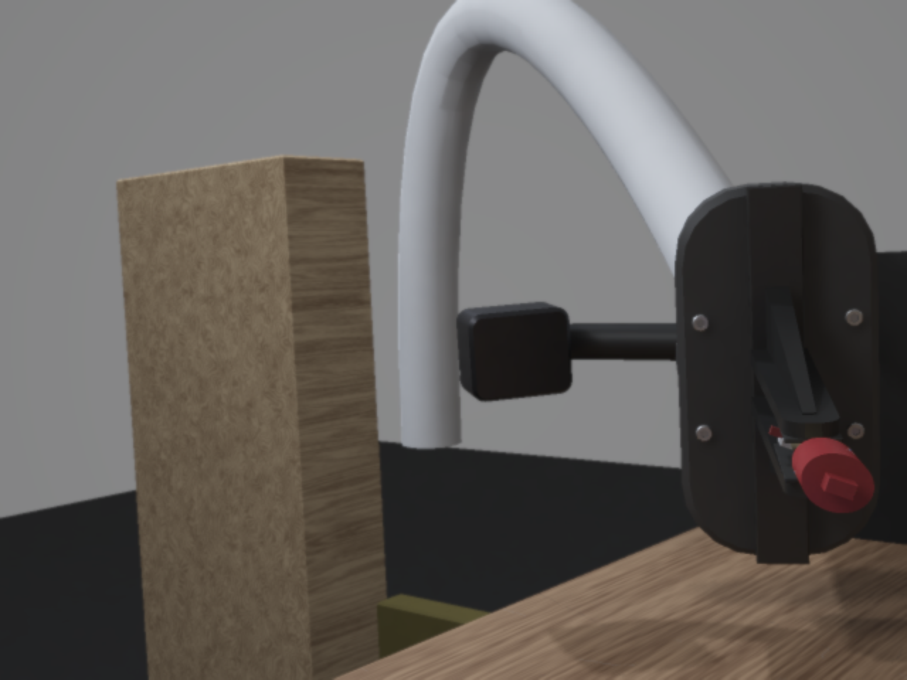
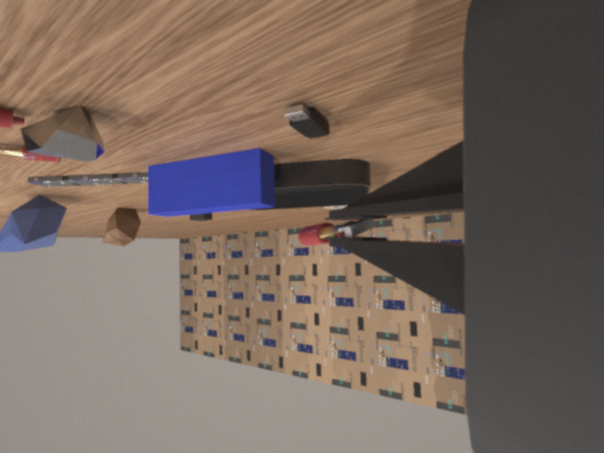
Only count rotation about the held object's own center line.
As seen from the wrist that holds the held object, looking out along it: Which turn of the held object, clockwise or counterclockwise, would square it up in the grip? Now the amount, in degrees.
19.7 degrees clockwise
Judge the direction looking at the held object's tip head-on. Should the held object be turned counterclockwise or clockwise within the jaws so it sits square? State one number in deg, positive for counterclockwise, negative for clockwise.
19.7
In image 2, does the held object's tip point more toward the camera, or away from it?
Away
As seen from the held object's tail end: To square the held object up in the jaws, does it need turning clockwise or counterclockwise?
Clockwise
